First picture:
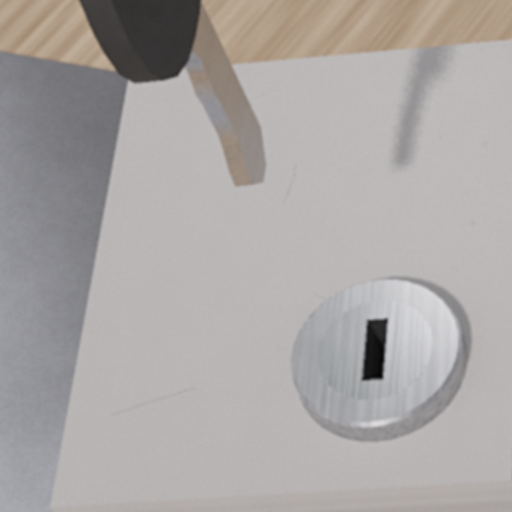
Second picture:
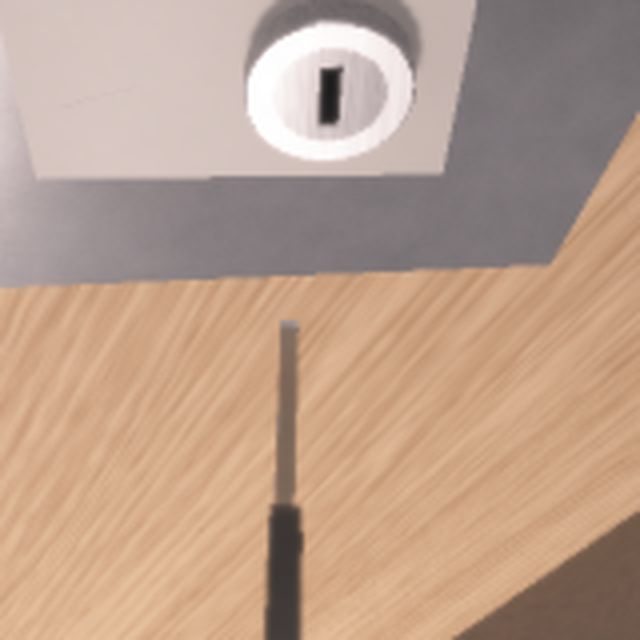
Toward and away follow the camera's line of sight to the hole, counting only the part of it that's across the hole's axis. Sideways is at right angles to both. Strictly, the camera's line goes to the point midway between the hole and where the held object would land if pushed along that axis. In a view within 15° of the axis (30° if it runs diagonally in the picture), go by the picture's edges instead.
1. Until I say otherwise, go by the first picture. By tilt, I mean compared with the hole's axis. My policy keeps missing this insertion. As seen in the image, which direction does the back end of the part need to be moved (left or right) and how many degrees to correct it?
Right, 2 degrees
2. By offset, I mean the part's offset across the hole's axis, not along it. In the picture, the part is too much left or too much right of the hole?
Too much left
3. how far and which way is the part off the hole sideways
5 mm left
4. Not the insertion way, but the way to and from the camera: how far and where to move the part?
3 mm closer to the camera
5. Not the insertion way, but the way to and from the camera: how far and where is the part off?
3 mm too far from the camera
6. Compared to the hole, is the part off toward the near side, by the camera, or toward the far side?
Toward the far side, 3 mm.
